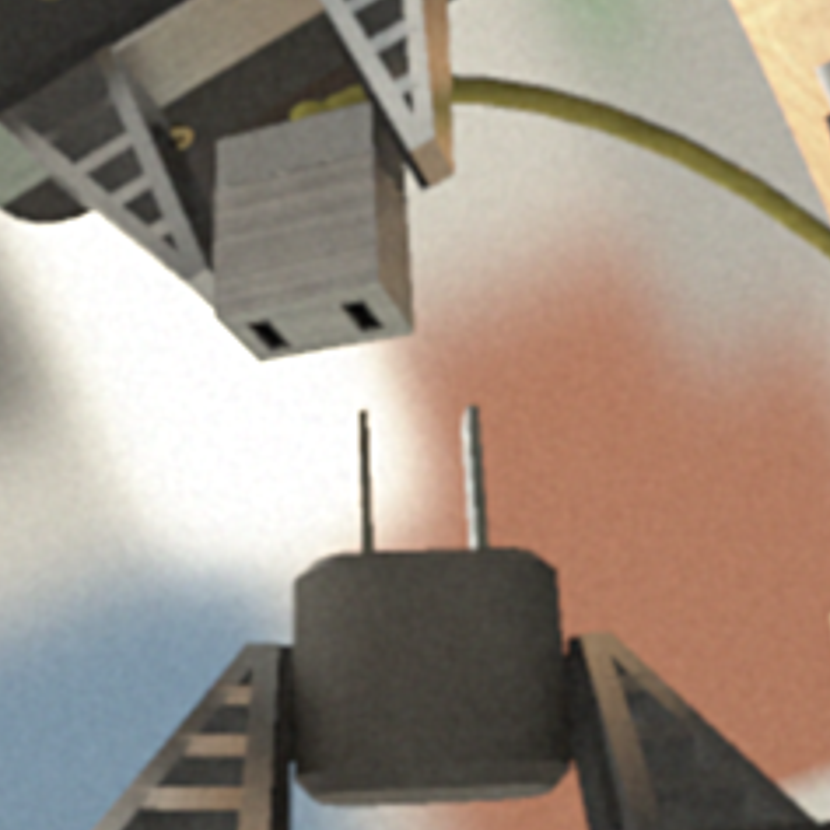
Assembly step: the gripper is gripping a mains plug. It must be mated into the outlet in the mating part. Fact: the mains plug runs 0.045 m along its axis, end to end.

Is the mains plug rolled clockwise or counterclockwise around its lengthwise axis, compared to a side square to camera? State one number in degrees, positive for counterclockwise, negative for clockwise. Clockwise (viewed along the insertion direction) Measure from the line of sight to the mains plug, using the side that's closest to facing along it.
-4
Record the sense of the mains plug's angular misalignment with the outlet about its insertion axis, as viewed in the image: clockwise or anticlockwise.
clockwise
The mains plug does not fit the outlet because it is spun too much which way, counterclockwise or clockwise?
clockwise
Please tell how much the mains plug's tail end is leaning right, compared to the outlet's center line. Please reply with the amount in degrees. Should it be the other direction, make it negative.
0
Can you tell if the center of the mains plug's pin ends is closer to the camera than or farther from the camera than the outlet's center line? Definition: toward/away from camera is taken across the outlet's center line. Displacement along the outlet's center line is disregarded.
Closer
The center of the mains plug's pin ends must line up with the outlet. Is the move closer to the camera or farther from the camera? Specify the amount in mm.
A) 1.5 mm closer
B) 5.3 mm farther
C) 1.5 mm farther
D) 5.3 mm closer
B
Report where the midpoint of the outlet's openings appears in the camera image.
(315, 326)
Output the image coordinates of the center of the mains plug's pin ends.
(416, 416)
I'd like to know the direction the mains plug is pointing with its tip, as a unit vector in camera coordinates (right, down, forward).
[-0.01, -0.87, 0.49]
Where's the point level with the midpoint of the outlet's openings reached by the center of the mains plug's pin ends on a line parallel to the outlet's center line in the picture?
(410, 302)
